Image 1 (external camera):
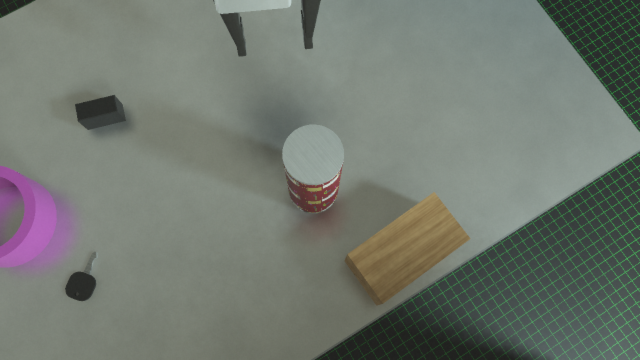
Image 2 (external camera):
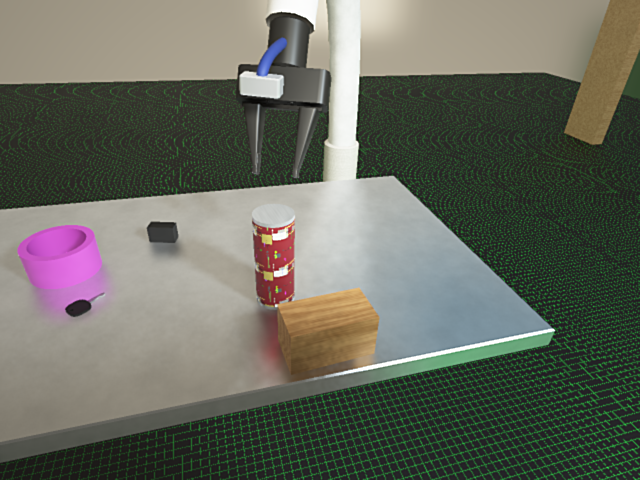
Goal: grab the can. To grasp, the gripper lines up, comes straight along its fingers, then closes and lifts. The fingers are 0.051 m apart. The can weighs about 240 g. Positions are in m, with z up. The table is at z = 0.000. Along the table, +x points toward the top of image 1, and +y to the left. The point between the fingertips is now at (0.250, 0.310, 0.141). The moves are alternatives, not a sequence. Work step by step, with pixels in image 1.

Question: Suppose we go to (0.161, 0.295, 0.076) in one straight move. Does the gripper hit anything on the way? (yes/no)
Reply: Path of the gripper's tip: (275, 47) to (293, 163)
Height above the table: 0.141 m to 0.076 m
After 0.084 m, a finger hits the can at (318, 139).
Answer: yes

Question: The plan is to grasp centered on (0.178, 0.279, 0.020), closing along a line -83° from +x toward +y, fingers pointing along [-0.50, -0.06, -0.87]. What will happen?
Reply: Open fingertips: (286, 165) and (334, 159)
Their height above the table: 0.020 m
Way in: clear.
The fingers overlap it by 0.017 m from their tips.
They meet a corner or a slope.
That's too steep for friction to hold.
Answer: It slips out as the fingers close.

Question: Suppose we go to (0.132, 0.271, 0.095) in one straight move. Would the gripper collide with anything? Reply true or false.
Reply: Path of the gripper's tip: (275, 47) to (318, 189)
Height above the table: 0.141 m to 0.095 m
After 0.080 m, a finger hits the can at (331, 136).
Answer: true

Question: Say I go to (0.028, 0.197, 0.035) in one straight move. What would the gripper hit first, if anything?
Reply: Path of the gripper's tip: (275, 47) to (394, 307)
Height above the table: 0.141 m to 0.035 m
After 0.088 m, a finger hits the can at (288, 146).
Answer: The can
